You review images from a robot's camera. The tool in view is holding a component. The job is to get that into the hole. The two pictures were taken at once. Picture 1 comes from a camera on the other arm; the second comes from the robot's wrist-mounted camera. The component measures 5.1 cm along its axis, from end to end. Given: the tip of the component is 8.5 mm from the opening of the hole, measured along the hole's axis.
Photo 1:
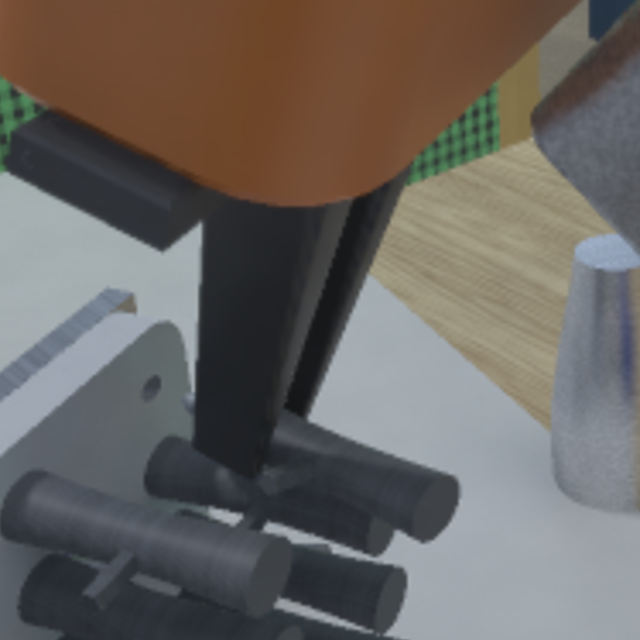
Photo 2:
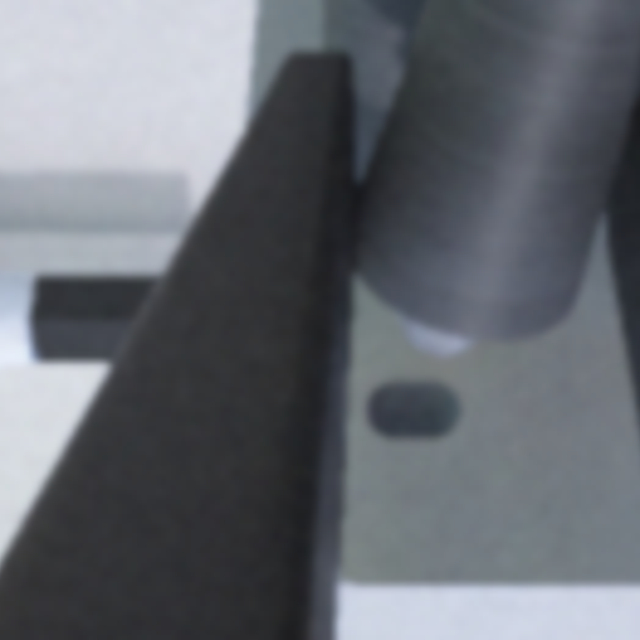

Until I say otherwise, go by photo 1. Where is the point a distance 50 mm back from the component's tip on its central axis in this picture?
(431, 506)
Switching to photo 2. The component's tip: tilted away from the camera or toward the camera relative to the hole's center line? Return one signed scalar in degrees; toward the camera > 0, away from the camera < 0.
2.7
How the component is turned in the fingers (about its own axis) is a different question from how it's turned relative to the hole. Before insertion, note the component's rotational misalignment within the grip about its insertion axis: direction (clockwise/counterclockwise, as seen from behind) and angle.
Clockwise, 16.5°
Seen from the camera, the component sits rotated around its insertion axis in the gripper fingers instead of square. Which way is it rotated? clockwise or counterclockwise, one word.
clockwise
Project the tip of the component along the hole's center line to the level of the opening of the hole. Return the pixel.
(432, 417)
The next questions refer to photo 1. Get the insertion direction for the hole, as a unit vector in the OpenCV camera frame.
[-0.86, -0.13, 0.49]
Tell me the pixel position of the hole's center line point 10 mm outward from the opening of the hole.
(199, 399)
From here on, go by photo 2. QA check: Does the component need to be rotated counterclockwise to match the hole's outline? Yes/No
Yes
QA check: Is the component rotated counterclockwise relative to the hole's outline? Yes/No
No
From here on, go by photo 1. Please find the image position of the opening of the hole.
(151, 388)
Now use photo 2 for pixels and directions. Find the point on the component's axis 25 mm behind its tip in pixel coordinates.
(544, 14)
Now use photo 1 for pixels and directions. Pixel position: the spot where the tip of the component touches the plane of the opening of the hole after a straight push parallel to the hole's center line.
(147, 389)
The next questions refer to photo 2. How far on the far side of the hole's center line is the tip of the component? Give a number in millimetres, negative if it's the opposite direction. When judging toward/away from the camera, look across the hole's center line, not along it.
-1
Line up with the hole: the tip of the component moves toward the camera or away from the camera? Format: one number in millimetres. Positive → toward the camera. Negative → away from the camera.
-1
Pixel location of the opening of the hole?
(413, 409)
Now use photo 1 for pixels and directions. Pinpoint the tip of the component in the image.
(188, 398)
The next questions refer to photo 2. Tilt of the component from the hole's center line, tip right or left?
Left
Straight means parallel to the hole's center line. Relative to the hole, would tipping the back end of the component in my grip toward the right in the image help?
No
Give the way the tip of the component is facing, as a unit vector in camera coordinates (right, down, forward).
[-0.19, 0.72, 0.66]
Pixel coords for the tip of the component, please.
(433, 336)
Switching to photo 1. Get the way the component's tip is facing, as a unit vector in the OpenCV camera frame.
[-0.76, -0.24, 0.61]
